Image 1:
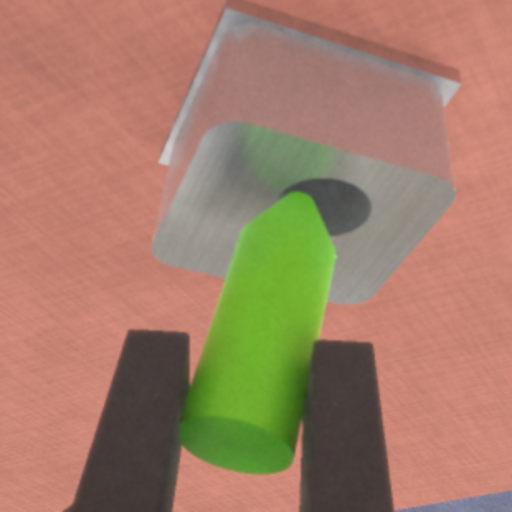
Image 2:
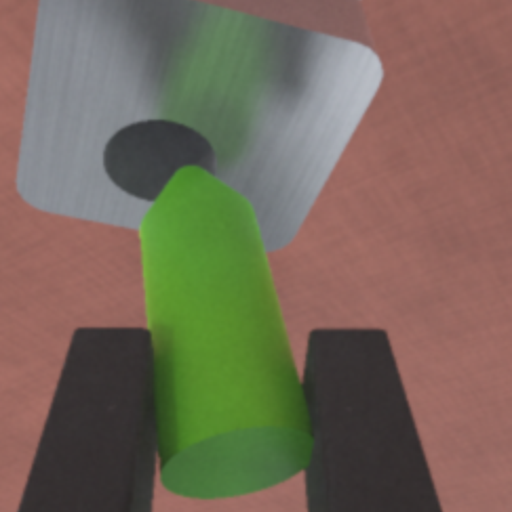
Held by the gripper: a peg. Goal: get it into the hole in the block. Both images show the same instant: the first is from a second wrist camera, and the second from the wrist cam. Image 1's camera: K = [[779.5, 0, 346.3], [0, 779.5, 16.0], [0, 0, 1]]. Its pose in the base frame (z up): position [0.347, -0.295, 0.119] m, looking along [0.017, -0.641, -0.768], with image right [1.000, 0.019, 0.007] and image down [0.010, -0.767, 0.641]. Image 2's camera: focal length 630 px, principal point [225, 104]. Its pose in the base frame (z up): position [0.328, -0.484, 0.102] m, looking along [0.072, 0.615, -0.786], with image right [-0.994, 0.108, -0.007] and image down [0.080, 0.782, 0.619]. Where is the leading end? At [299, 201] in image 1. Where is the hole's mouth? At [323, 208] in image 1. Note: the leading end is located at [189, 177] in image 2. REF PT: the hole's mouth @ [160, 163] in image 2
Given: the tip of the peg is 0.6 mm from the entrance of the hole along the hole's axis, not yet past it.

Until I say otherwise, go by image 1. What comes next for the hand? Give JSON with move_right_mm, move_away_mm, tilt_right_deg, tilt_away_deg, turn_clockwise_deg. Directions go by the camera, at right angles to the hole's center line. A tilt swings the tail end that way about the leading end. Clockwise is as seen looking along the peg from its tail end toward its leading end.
{"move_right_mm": 4.4, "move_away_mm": 2.8, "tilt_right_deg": 10, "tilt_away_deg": 1, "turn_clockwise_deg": 0}
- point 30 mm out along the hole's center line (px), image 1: [320, 366]
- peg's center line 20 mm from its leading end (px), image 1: [274, 297]
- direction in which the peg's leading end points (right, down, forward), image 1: [0.16, -0.61, 0.78]
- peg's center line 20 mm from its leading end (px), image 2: [207, 281]
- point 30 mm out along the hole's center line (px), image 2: [138, 334]
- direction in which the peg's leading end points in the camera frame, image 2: [-0.17, -0.62, 0.77]
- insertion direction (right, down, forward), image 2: [0.01, -0.62, 0.79]
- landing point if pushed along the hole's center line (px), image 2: [190, 174]
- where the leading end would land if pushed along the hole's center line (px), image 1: [299, 198]
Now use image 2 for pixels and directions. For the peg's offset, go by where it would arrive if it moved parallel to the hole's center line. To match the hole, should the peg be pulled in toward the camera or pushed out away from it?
Pulled in
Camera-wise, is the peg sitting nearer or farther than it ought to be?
farther
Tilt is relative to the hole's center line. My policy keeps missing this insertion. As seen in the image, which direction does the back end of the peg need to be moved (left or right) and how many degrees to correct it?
Left, 10 degrees
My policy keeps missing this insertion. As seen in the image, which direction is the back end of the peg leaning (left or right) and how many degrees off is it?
Right, 10 degrees
